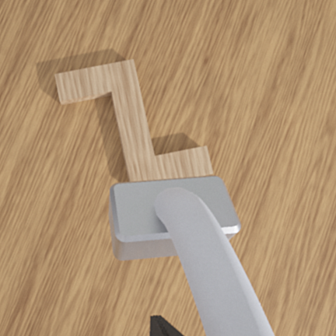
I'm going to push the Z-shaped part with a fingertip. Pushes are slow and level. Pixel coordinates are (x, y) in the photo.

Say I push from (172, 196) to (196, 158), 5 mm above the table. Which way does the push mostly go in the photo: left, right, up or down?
up

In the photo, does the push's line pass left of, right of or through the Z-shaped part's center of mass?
Right of it

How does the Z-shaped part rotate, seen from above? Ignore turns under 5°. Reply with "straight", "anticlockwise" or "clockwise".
anticlockwise
